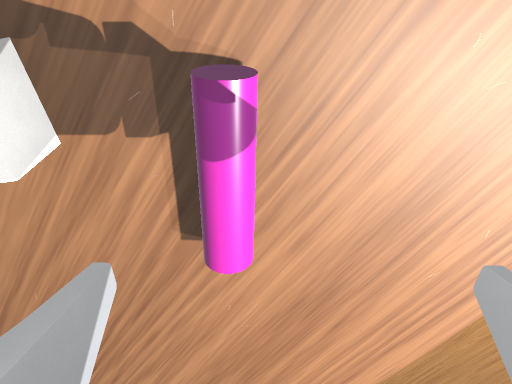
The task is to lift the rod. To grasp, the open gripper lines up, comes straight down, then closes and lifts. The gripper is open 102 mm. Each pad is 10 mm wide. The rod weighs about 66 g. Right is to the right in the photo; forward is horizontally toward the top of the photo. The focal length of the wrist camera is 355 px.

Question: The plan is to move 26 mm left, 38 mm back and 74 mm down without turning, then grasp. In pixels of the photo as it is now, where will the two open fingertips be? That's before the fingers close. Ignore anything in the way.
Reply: (129, 223) and (327, 224)

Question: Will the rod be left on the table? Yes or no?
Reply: Yes

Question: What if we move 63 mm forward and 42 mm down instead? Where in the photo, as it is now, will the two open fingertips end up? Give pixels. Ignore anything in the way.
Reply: (119, 12) and (473, 11)

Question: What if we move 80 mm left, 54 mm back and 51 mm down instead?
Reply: (10, 277) and (219, 278)
